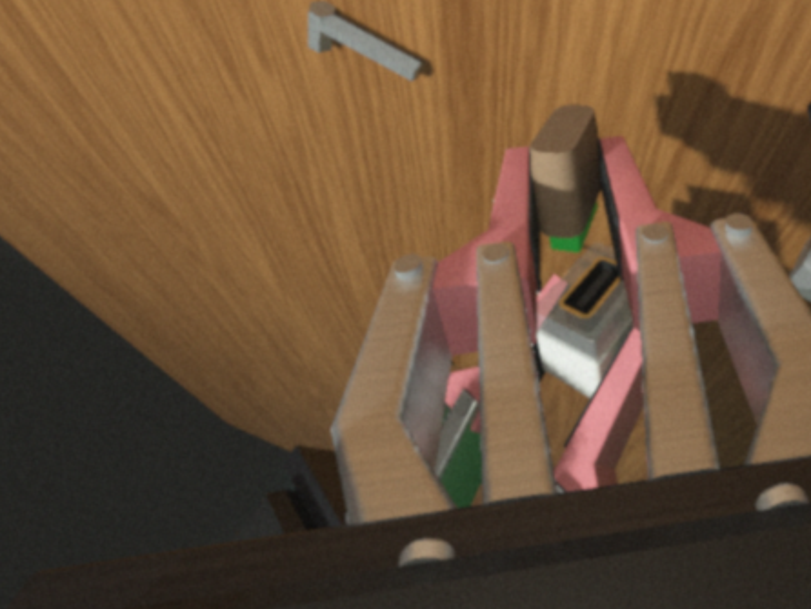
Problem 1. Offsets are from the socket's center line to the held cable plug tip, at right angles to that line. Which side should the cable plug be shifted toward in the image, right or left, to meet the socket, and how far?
Right, 3.1 mm
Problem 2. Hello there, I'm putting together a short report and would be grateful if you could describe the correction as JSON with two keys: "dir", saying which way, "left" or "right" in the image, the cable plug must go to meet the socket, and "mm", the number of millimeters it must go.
{"dir": "right", "mm": 3.1}
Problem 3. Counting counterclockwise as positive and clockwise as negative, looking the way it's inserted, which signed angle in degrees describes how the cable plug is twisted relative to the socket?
20°
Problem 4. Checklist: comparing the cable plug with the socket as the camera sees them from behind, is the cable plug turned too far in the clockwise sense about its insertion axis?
No
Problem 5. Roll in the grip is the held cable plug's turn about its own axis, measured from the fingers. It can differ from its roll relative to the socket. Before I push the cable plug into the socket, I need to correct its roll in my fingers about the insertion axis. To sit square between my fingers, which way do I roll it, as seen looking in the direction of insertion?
Counterclockwise
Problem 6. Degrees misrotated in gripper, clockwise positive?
+20°
